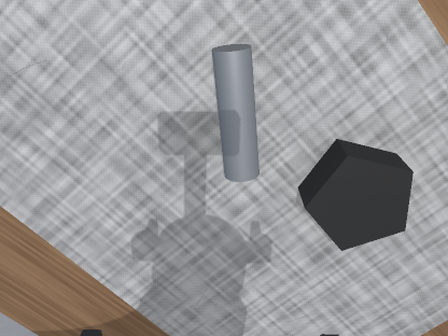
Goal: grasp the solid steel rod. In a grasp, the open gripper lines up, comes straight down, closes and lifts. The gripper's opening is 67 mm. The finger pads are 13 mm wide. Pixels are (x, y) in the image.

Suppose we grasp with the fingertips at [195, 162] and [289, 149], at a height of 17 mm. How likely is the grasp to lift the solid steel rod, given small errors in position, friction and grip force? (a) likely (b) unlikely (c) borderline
c
